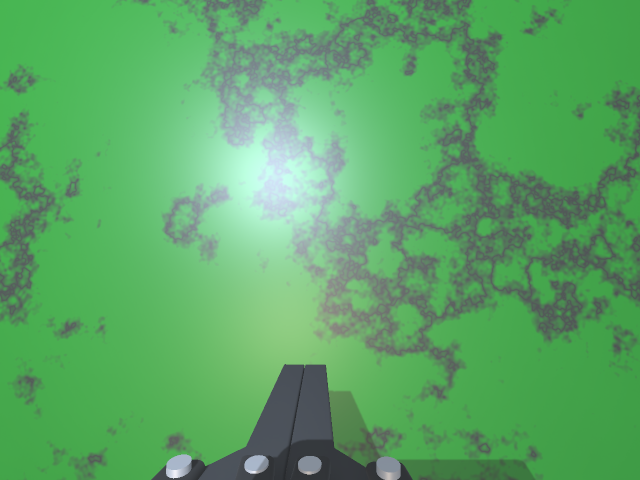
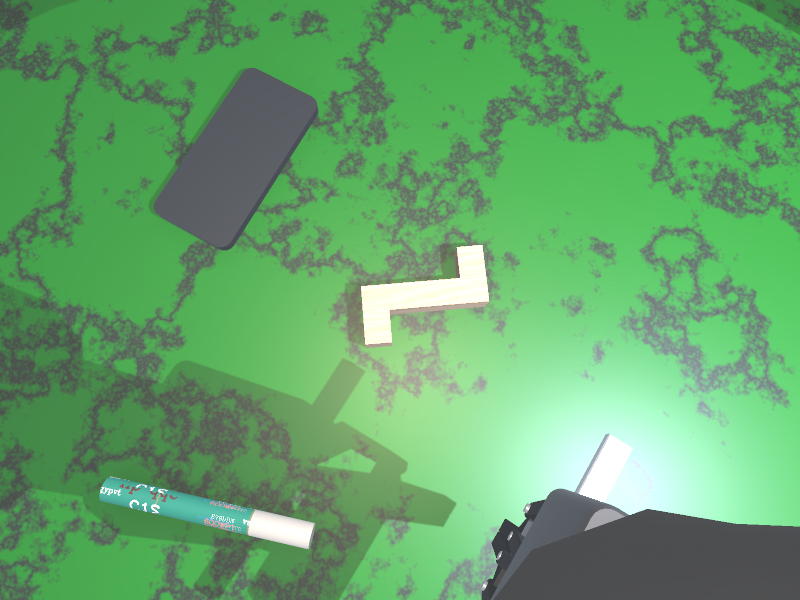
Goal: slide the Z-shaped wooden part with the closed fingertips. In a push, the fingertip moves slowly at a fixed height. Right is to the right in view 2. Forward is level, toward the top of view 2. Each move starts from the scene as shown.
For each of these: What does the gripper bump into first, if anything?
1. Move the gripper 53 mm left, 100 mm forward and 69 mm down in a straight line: The table
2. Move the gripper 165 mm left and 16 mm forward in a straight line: Nothing
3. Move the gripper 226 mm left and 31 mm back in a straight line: Nothing
